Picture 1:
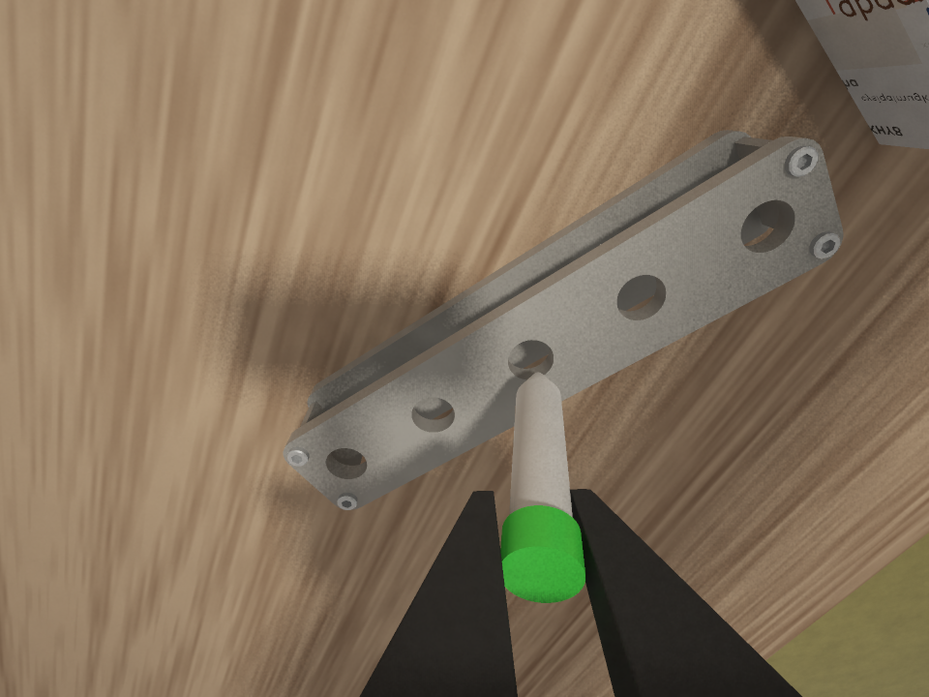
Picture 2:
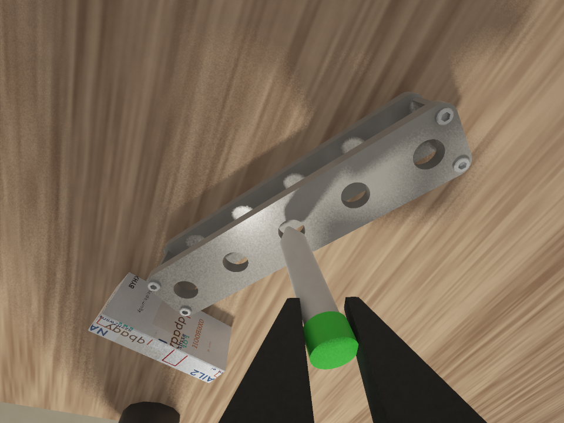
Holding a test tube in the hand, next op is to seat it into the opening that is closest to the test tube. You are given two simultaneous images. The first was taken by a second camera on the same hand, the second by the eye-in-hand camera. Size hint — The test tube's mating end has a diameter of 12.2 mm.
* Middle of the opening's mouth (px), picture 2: (291, 231)
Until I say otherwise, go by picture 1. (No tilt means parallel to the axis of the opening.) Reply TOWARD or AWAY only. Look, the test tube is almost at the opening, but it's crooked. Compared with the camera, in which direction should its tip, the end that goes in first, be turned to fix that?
TOWARD
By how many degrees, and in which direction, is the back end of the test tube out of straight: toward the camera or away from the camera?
3.1°, toward the camera
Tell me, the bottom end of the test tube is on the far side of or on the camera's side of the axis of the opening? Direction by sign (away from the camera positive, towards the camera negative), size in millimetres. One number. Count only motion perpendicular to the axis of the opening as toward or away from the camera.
4.0
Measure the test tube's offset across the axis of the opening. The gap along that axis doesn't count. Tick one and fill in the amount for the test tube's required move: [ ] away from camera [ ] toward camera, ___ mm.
Toward camera, 4.0 mm
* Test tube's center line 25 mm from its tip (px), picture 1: (539, 429)
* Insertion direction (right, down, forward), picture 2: [-0.03, -0.50, 0.87]
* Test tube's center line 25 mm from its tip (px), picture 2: (300, 262)
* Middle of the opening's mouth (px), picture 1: (530, 360)
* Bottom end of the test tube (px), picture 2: (288, 228)
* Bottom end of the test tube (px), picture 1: (538, 376)
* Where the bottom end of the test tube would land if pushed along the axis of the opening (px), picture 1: (536, 370)
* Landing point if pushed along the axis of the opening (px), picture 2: (288, 225)
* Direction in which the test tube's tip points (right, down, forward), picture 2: [-0.18, -0.49, 0.85]
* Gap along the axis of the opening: 3.4 mm
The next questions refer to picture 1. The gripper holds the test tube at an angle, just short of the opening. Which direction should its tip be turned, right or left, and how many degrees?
Left, 8.5 degrees
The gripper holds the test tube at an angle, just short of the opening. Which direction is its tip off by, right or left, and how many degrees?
Right, 8.5 degrees
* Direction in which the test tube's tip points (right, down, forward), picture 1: [0.13, -0.47, 0.87]
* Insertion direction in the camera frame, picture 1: [-0.03, -0.47, 0.88]
